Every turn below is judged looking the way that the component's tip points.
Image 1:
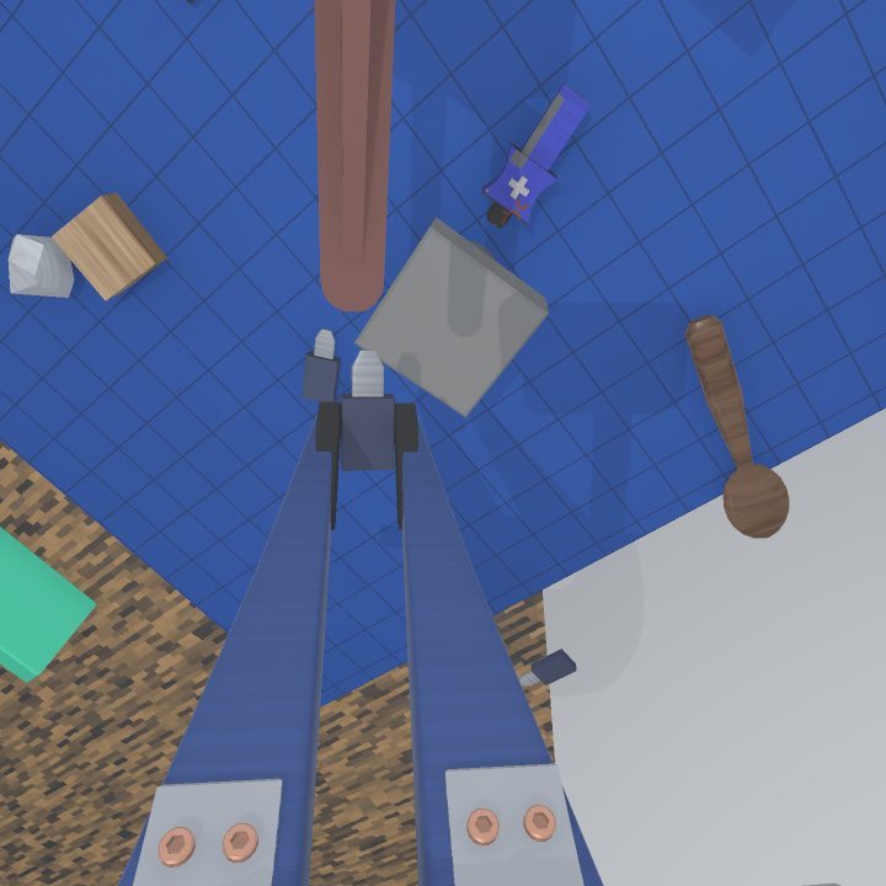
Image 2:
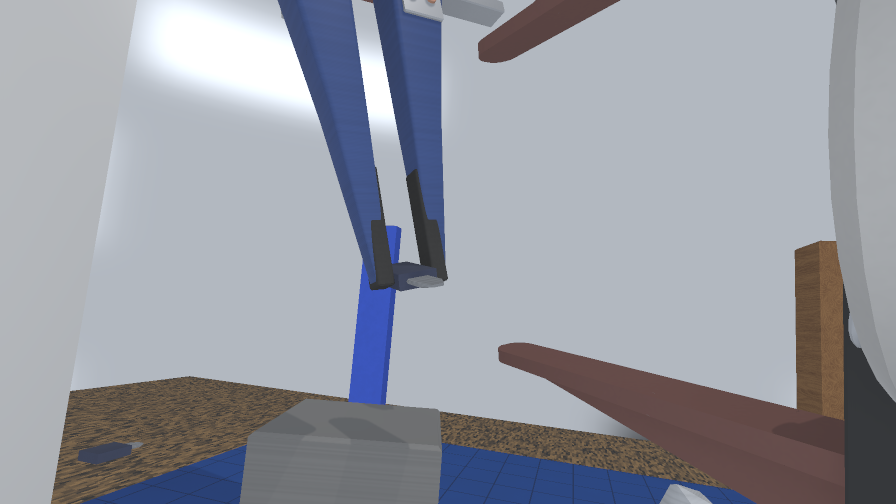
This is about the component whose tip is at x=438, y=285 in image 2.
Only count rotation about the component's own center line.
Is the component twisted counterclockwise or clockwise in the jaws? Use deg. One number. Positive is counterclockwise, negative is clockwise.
-5
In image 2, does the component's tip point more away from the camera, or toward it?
Toward
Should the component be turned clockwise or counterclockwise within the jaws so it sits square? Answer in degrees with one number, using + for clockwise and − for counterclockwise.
-5
